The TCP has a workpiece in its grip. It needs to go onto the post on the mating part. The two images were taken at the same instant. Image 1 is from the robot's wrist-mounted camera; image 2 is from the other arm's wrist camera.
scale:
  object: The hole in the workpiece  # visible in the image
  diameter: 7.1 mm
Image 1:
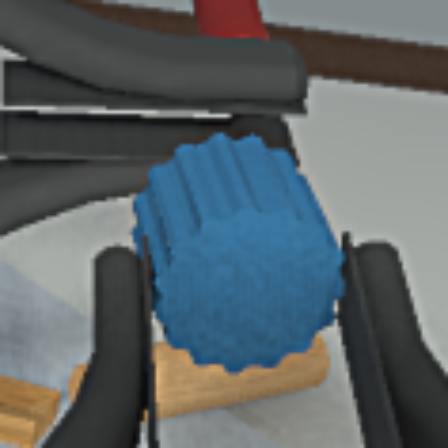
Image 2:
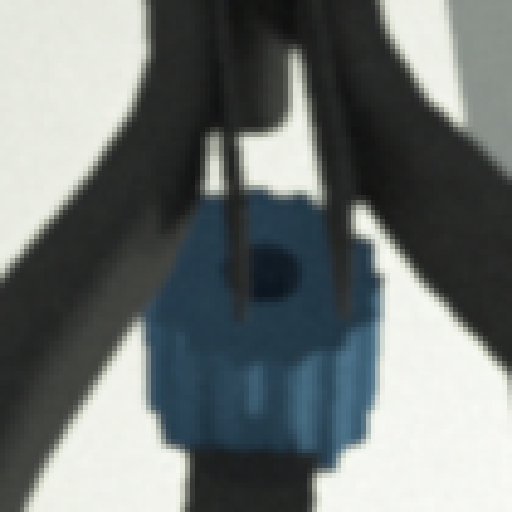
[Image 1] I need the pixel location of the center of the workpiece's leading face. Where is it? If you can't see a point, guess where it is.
(221, 214)
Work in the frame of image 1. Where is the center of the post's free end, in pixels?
(270, 169)
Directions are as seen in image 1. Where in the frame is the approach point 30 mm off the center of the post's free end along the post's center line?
(308, 308)
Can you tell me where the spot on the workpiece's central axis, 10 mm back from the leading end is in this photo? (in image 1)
(238, 259)
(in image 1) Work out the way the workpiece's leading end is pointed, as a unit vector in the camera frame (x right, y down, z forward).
[-0.16, -0.51, 0.84]
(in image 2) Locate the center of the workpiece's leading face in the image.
(262, 272)
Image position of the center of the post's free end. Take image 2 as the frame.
(252, 112)
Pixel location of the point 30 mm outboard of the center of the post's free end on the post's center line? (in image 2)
(245, 356)
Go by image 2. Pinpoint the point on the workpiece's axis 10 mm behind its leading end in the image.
(261, 347)
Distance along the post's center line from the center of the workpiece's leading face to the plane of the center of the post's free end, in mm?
12 mm
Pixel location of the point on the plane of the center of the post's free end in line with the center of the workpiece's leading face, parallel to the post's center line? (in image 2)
(266, 168)
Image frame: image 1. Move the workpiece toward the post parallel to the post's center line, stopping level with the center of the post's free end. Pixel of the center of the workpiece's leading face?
(210, 163)
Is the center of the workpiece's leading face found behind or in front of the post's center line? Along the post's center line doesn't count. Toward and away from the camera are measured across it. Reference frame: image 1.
In front
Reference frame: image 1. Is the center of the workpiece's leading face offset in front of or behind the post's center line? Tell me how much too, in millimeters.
3 mm in front
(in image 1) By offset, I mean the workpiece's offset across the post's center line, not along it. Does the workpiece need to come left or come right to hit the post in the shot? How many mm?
Right, 7 mm
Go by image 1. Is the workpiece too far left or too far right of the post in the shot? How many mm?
Left, 7 mm
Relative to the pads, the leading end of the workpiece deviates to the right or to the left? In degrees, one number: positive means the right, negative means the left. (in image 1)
-7.2
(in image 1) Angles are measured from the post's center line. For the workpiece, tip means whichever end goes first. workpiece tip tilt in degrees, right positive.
-4.6
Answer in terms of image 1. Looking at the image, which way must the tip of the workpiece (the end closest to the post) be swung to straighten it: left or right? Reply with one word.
right
